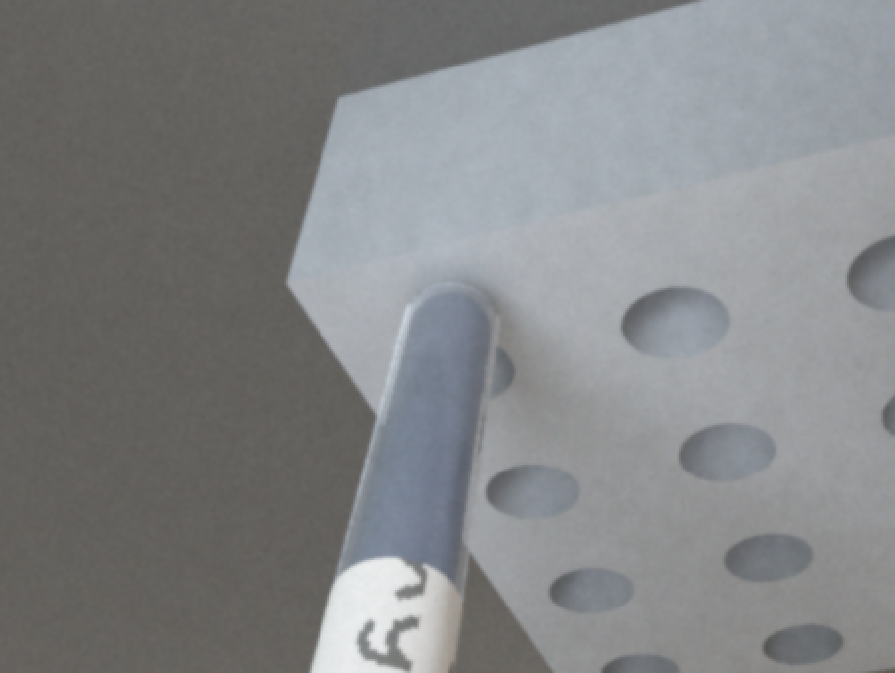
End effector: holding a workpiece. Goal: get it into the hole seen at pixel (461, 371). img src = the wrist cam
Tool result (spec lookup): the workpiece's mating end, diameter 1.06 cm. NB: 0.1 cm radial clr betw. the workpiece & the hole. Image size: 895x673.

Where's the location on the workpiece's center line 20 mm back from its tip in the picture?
(423, 464)
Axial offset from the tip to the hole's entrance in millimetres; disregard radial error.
2.1 mm
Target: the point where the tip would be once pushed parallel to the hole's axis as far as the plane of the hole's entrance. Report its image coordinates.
(454, 301)
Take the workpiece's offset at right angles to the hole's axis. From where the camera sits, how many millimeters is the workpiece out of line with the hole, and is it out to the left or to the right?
1.7 mm, to the left
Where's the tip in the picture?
(452, 316)
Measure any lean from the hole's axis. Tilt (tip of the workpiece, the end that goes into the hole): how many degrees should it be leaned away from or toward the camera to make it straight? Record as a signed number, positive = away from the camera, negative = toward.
-9°
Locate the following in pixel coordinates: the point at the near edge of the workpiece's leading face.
(456, 282)
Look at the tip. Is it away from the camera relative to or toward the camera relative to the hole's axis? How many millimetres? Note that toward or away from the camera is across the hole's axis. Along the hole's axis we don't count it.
toward, 12.3 mm
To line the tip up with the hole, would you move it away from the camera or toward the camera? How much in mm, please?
away, 12.3 mm
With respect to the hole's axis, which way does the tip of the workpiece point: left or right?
right
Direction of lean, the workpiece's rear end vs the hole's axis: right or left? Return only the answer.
left
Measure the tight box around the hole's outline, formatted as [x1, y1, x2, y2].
[408, 337, 514, 404]
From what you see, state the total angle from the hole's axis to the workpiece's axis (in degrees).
10°
